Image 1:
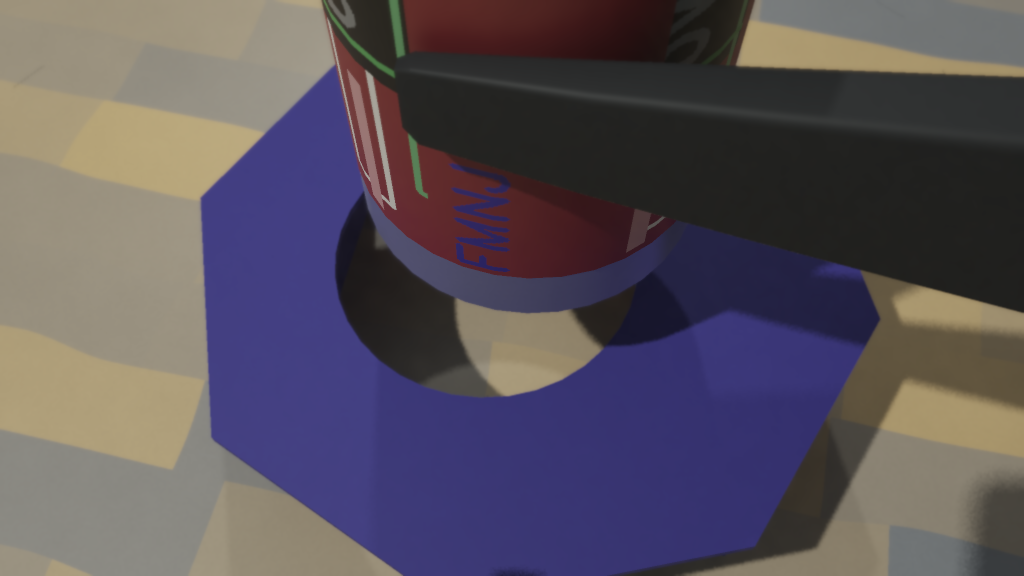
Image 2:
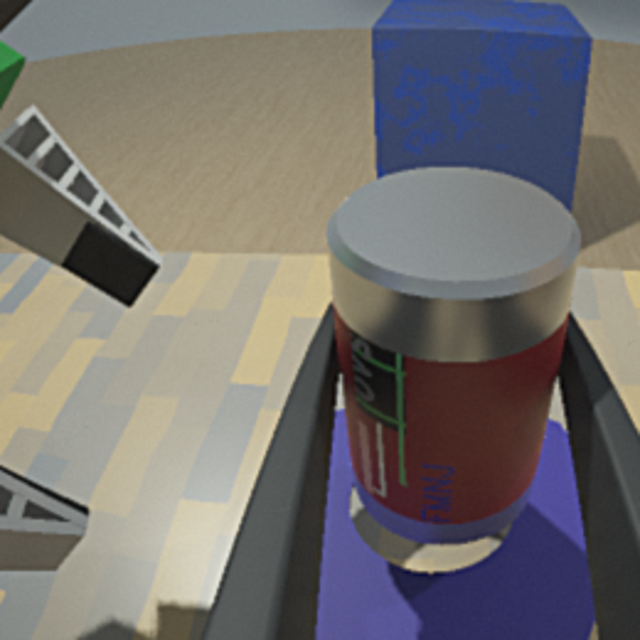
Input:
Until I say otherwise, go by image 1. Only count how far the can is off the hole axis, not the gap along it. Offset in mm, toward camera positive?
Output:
-1.4 mm
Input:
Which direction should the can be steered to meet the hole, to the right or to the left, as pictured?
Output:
It should be steered to the left.
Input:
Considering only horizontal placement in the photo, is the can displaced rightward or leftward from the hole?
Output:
It's displaced rightward.
